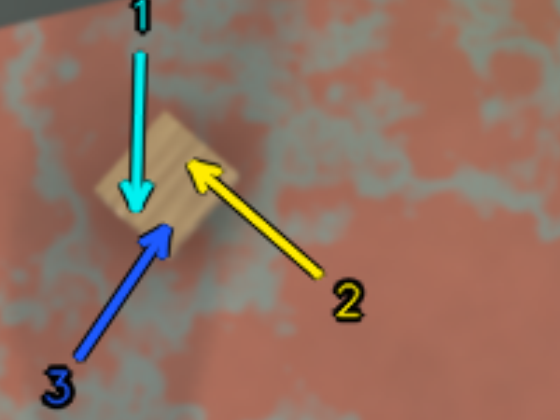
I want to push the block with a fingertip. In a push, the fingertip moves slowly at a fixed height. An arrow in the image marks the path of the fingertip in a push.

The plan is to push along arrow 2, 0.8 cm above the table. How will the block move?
It slides, and turns counterclockwise by about 40° (seen from above).
